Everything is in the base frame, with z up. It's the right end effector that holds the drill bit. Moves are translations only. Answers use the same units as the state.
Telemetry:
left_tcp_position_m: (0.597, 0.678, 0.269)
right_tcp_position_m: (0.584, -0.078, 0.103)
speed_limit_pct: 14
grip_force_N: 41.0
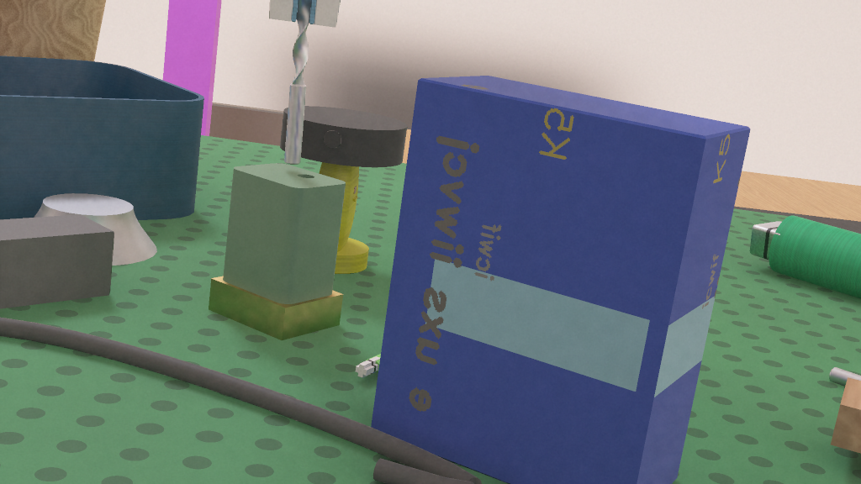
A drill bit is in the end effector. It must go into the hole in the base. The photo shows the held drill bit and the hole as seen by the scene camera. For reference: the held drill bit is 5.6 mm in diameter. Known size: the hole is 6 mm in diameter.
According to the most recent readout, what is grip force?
41.0 N

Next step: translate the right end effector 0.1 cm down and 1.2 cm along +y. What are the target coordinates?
(0.584, -0.066, 0.102)
